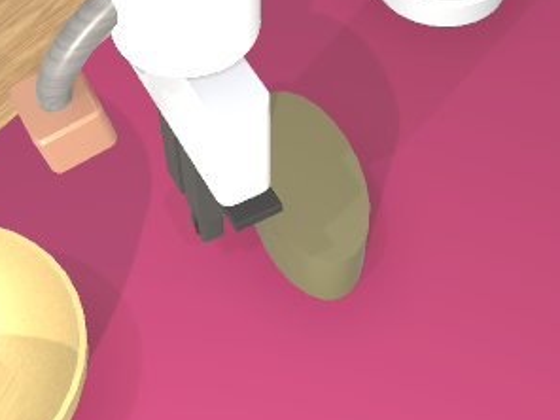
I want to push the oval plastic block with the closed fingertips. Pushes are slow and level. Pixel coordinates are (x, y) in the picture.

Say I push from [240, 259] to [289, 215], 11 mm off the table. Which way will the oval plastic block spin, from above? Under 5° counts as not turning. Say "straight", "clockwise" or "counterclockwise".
straight
